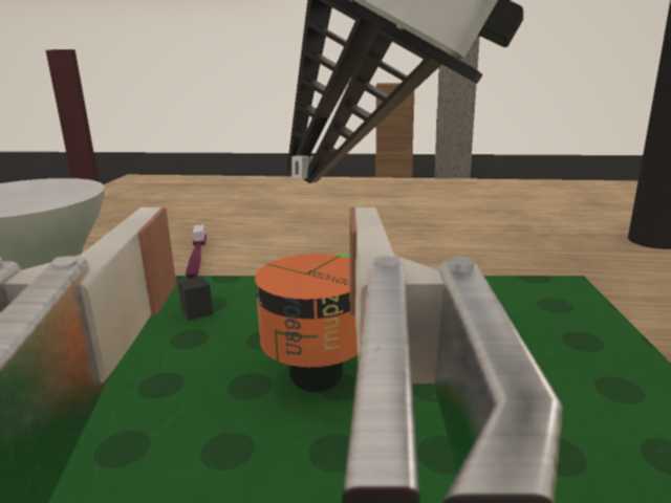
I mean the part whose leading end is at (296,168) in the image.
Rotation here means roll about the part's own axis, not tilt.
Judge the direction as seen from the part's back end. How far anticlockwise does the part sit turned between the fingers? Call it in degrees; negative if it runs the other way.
-28
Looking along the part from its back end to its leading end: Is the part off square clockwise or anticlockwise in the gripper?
clockwise
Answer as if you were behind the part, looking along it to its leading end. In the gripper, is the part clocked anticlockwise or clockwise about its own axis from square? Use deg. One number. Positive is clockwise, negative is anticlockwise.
+28
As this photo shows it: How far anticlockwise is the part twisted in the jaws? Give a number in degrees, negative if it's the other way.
+28
